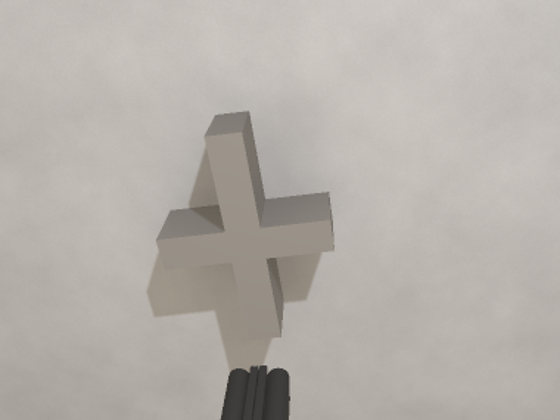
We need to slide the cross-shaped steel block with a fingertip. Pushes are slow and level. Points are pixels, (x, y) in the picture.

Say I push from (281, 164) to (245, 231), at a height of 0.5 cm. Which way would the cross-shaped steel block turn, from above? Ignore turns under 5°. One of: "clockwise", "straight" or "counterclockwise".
straight
